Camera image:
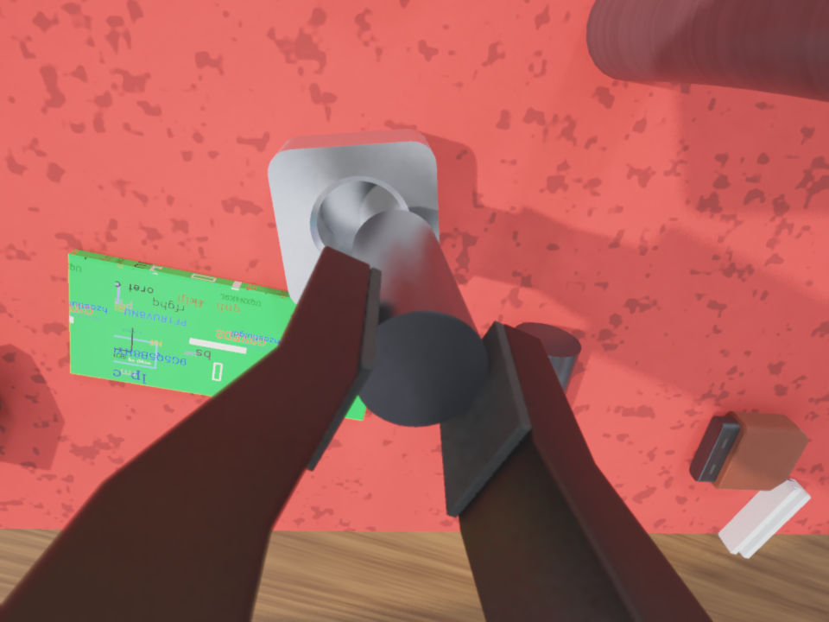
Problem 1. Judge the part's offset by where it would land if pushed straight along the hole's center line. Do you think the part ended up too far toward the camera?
No

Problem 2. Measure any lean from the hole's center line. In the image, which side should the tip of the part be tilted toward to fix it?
Right

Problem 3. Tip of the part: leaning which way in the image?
Left

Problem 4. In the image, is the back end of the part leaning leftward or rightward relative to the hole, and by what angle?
Rightward, 2°

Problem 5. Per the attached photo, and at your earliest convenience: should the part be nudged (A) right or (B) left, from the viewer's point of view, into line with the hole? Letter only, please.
B
